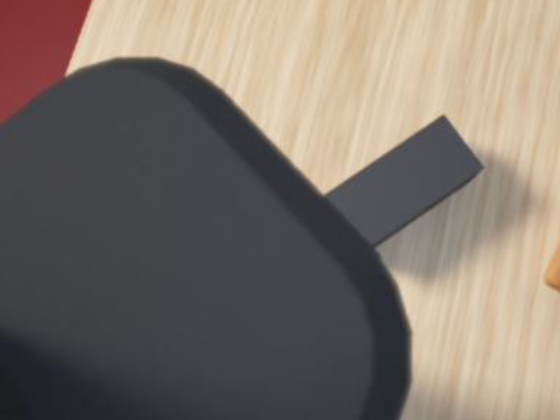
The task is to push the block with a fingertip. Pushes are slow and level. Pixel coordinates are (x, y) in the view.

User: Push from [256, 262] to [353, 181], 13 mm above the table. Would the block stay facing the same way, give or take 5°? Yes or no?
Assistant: No
